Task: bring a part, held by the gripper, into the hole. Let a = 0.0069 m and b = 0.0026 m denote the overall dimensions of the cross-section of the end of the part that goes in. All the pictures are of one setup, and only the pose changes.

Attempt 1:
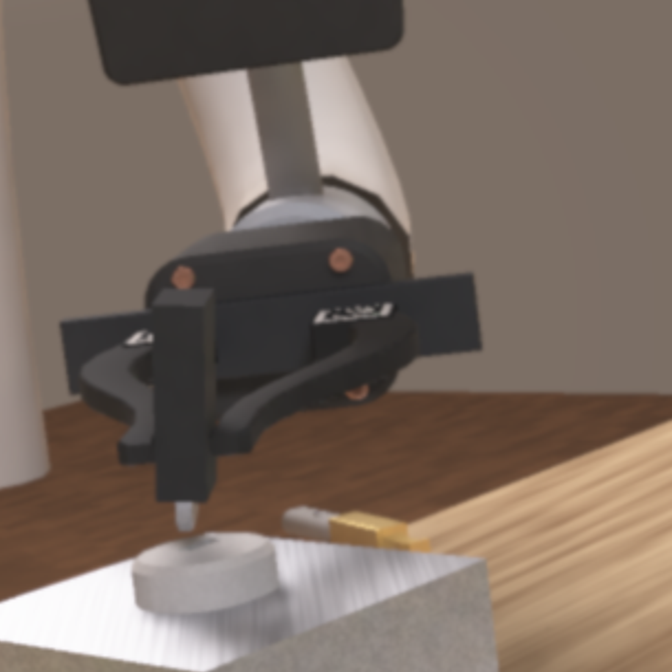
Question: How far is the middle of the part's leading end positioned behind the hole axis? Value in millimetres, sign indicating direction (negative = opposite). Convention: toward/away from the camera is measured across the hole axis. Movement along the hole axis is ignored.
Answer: -1
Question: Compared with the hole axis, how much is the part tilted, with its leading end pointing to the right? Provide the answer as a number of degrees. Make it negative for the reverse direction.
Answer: -6
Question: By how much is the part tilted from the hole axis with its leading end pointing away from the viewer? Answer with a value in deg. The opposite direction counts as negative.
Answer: 7
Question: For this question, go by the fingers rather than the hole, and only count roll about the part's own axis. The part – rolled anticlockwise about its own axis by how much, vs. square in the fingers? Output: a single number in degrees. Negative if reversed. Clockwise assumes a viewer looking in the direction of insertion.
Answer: 0
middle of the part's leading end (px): x=187, y=526

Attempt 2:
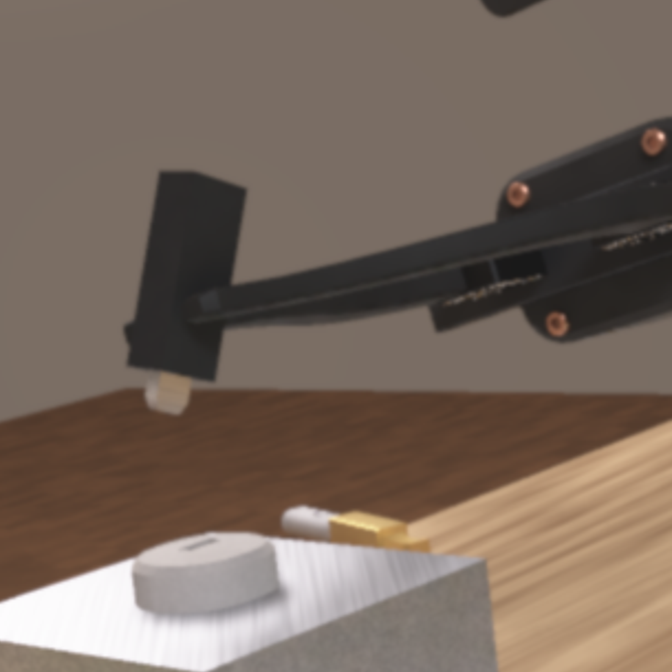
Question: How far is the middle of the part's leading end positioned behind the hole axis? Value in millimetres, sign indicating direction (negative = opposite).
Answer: -3
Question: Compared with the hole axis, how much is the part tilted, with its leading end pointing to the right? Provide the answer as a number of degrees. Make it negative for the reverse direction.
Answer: -17
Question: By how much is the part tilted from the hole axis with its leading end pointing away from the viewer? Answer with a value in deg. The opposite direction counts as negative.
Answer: -11
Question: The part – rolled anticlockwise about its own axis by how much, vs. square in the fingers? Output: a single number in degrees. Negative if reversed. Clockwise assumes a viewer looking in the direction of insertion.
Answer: 5
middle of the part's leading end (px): x=164, y=411

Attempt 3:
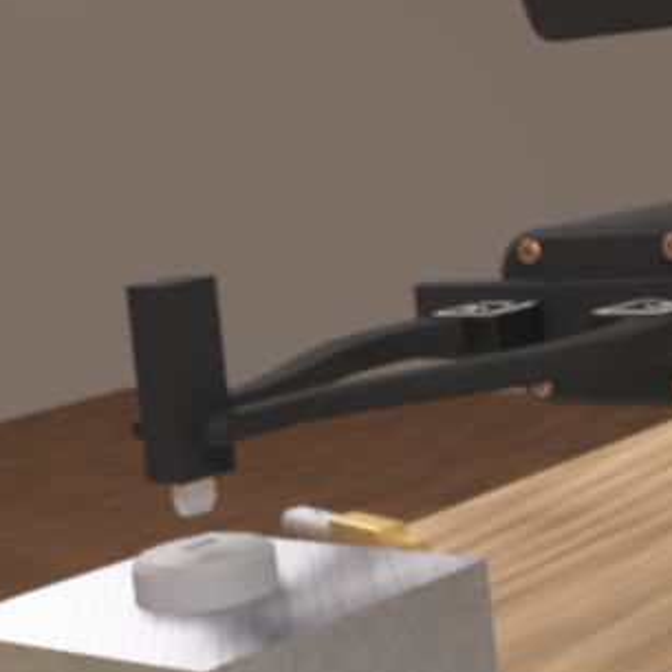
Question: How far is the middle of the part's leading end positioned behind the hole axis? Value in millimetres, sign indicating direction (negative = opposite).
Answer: 0
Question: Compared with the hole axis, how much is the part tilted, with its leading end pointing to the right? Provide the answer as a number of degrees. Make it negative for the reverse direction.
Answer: -1
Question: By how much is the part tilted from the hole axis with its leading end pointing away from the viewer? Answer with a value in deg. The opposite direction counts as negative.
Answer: 0
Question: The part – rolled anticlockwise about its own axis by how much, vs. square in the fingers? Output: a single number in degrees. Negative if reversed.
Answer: 0
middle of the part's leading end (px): x=196, y=512

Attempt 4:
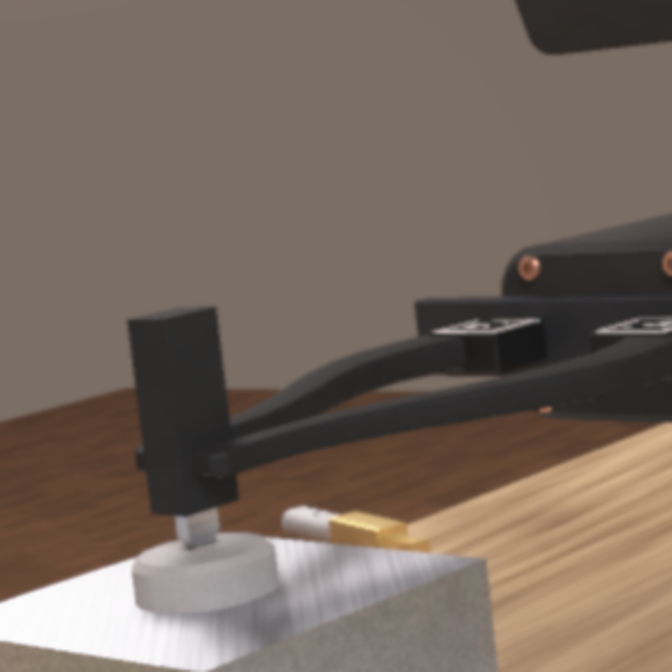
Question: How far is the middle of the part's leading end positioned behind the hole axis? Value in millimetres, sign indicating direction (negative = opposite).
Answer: 0
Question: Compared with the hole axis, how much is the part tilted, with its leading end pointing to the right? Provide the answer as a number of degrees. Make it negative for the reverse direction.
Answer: 0
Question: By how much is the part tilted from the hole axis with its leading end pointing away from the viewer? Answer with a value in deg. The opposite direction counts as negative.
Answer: 0
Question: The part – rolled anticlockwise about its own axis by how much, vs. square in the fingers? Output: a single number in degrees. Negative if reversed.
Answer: 0
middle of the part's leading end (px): x=199, y=543

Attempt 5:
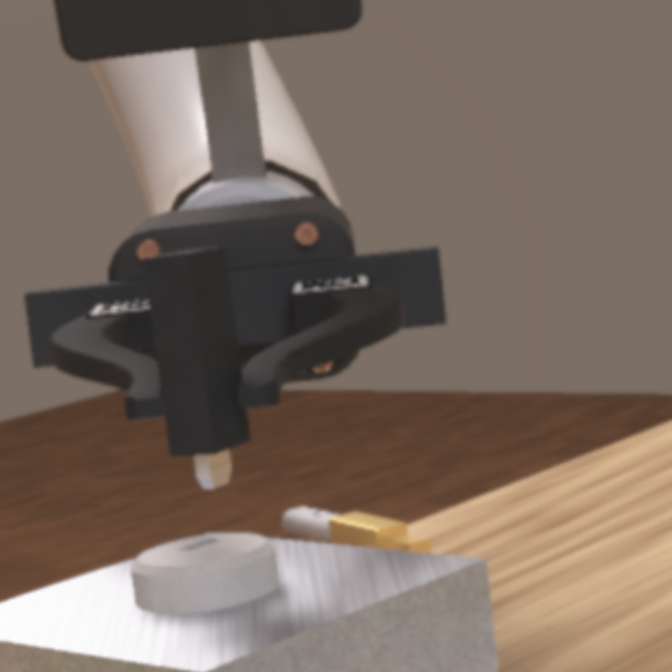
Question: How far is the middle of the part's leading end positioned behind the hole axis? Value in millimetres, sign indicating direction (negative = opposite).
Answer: -2
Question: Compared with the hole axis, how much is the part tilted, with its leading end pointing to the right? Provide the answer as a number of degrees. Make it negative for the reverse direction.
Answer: 1
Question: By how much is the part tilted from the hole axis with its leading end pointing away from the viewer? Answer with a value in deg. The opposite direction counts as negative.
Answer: -3
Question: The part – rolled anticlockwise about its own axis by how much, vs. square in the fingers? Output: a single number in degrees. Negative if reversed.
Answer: -25
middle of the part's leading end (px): x=216, y=485

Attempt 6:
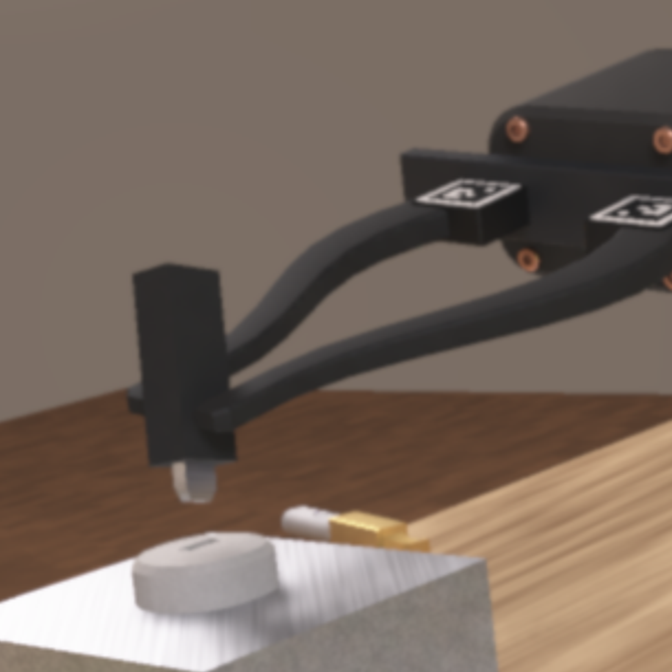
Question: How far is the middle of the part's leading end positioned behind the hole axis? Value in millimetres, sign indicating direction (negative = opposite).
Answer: -2
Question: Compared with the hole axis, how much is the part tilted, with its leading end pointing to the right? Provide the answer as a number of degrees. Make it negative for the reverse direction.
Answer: -2
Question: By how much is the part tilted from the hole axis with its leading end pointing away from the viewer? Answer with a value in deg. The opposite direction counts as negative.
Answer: -18
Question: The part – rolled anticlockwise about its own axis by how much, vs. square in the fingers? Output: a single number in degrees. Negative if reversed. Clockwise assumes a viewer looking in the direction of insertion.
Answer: -1
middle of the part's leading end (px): x=196, y=500

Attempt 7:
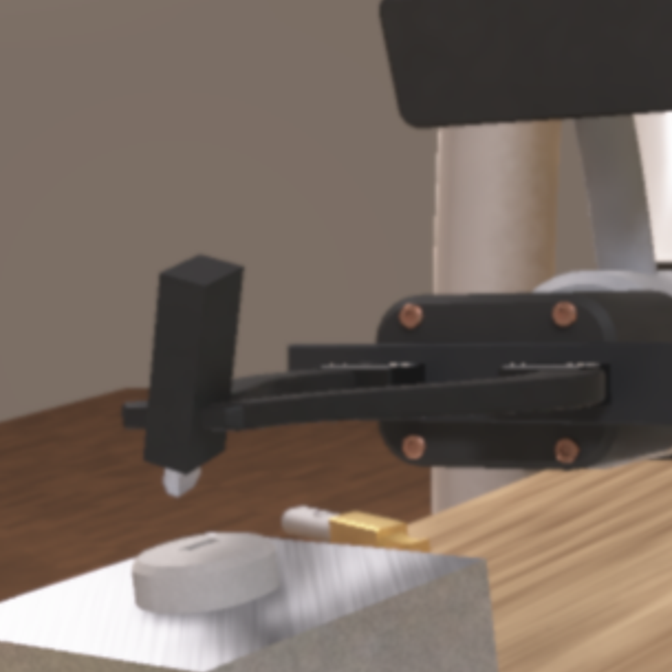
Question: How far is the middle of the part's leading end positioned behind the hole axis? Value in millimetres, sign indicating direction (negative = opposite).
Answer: 0
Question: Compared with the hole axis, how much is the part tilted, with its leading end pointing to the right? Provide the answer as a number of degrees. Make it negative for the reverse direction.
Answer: -11
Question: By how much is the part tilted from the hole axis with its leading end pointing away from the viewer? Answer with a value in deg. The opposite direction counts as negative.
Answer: 15
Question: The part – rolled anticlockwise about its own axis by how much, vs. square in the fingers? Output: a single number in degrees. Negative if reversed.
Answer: -1
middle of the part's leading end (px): x=181, y=489
